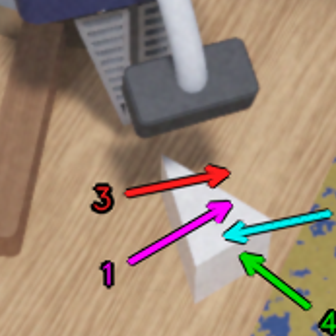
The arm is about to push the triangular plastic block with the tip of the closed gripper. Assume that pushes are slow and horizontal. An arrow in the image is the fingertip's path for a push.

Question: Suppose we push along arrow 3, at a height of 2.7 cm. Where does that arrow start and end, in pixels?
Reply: From [128, 193] to [225, 173]

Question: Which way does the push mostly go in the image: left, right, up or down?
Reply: right

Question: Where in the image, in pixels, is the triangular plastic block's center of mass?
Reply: [208, 232]

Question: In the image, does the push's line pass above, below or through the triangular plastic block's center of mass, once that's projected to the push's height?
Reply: Above it

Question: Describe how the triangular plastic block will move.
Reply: It slides, and turns clockwise by about 55° (seen from above).
